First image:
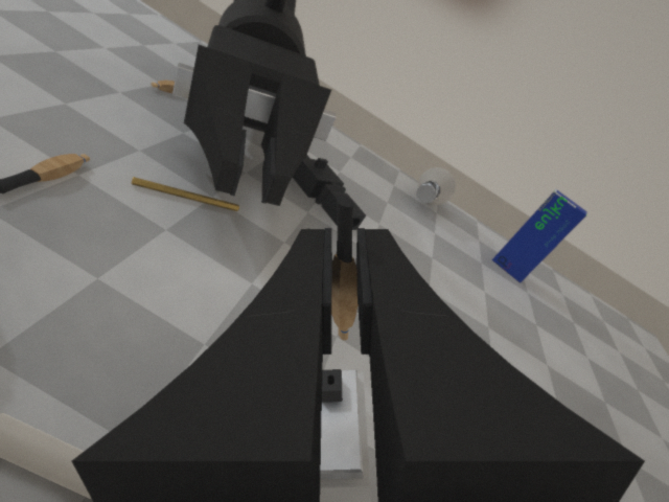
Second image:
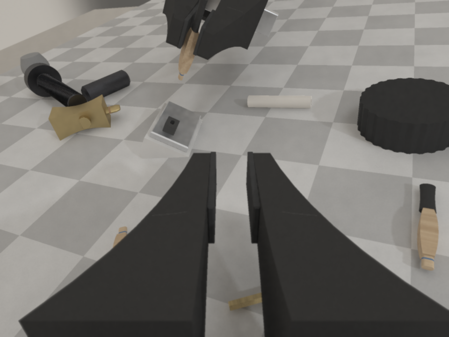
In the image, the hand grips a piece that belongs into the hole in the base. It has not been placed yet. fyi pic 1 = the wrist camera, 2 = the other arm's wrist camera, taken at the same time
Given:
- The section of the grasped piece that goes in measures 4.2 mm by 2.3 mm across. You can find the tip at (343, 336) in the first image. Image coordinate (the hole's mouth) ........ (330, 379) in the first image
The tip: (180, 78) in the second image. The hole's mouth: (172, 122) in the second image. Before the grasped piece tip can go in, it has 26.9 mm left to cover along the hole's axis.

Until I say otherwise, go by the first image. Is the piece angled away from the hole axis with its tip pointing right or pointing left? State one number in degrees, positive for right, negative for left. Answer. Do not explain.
-3

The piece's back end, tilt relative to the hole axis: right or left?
right

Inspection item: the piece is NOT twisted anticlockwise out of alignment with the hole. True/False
False

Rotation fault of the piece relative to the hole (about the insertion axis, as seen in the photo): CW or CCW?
CCW

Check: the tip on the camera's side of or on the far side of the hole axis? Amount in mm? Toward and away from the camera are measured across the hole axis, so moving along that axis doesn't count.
camera's side, 6.4 mm

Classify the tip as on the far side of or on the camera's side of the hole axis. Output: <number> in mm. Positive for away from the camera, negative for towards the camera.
-6.4

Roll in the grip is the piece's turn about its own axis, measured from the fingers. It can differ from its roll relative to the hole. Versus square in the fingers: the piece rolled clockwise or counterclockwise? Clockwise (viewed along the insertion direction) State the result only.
counterclockwise

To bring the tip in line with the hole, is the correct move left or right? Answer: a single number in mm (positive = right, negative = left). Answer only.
-5.2

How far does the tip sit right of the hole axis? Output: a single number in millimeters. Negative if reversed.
5.2
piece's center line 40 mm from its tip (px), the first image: (344, 225)
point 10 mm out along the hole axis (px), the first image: (329, 360)
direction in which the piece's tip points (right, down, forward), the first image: [0.00, 0.83, 0.55]
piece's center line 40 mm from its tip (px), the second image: (200, 11)
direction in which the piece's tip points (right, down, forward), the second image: [-0.34, 0.69, 0.63]
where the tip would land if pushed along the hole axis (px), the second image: (167, 113)
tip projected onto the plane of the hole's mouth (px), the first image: (346, 393)

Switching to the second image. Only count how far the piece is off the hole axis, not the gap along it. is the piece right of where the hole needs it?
no
